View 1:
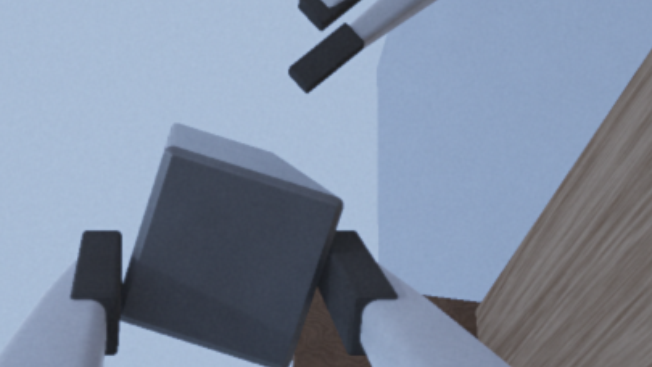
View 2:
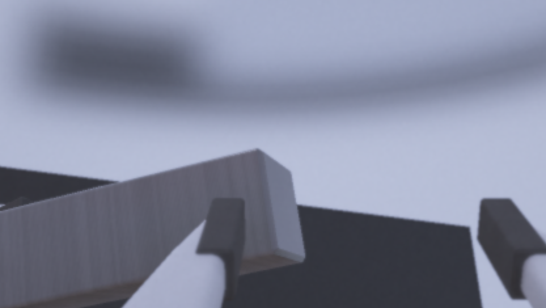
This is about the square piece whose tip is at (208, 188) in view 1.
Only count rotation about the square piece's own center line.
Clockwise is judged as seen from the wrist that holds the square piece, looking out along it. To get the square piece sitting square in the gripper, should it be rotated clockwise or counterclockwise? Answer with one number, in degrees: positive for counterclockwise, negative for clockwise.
17
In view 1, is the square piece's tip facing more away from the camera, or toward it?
Away
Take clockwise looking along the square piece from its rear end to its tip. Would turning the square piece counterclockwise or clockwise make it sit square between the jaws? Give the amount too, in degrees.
Counterclockwise, 17 degrees
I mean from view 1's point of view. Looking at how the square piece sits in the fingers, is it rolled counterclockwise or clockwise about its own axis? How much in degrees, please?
Clockwise, 17 degrees
